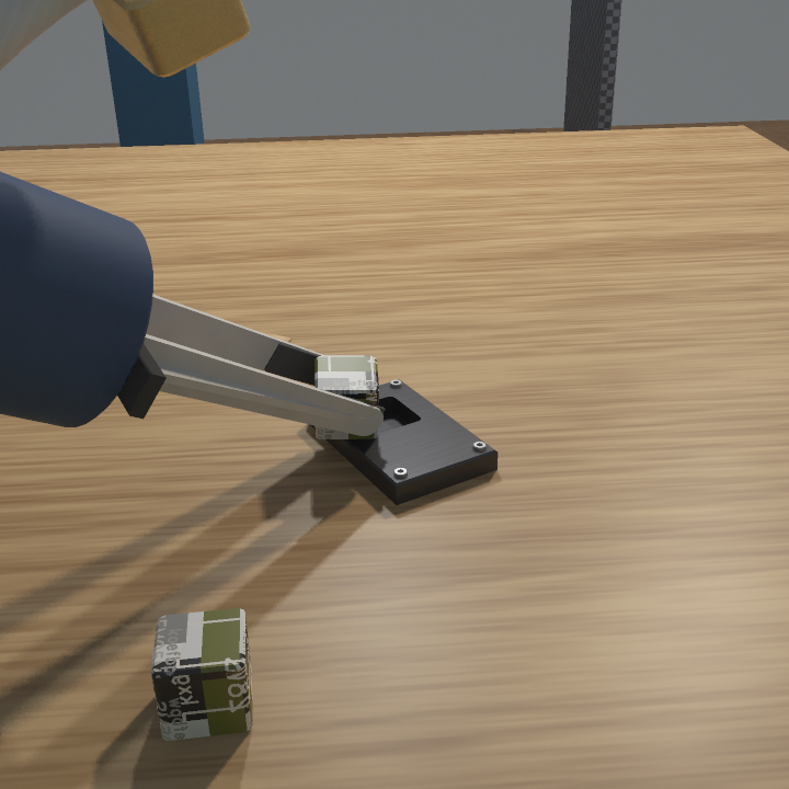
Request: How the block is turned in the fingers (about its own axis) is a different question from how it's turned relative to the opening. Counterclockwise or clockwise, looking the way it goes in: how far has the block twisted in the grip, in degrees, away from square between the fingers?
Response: clockwise, 27.0 degrees
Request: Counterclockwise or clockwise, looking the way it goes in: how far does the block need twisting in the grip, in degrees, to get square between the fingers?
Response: counterclockwise, 27.0 degrees
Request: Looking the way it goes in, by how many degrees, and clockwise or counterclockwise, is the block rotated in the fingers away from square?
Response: It's rotated 27.0° clockwise away from square.
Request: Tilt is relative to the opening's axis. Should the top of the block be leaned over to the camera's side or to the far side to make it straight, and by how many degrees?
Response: To the far side, 9.8 degrees.
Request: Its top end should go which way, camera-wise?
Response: Away from the camera.
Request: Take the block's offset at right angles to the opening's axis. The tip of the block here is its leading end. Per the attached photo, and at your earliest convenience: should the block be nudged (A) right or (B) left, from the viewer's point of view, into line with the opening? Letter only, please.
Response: A
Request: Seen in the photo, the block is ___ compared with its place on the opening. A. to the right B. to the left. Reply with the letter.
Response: B
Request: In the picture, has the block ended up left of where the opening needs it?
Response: Yes
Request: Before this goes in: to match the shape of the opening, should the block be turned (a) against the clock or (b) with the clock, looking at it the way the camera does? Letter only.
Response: a
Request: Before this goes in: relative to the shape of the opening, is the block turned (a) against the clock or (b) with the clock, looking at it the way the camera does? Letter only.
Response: b
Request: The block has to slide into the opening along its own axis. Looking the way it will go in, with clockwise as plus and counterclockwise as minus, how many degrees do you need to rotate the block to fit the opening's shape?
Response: -27.0°
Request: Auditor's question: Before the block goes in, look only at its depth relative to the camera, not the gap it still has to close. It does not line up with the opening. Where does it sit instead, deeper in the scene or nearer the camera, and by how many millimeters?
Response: Nearer the camera, 9.6 mm
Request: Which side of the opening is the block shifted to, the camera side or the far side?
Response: The camera side, 9.6 mm.
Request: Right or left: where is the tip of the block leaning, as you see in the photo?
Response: left
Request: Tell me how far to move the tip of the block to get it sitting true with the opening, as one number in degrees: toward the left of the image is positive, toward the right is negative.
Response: -3.2°
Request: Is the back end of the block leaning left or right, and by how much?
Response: Right, 3.2°
